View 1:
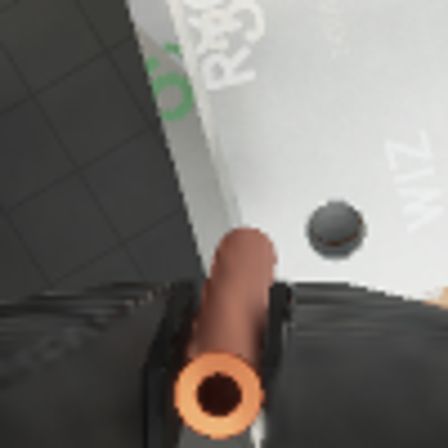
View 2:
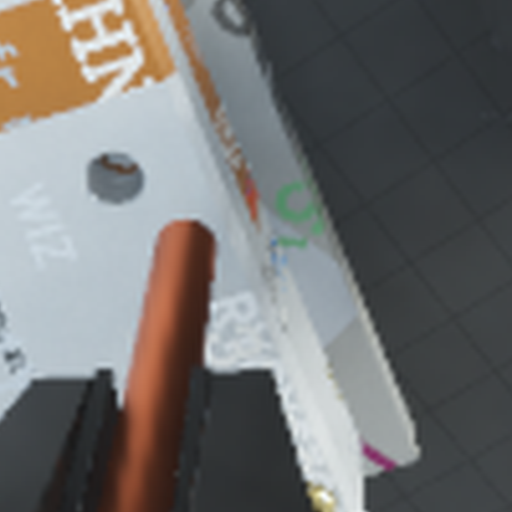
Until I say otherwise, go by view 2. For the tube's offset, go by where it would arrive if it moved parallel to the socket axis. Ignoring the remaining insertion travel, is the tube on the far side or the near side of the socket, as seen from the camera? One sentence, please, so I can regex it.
It is on the near side.

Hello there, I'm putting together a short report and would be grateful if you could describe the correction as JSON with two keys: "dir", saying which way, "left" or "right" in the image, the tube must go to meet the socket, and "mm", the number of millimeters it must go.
{"dir": "left", "mm": 9}

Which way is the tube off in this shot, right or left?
It's off to the right.
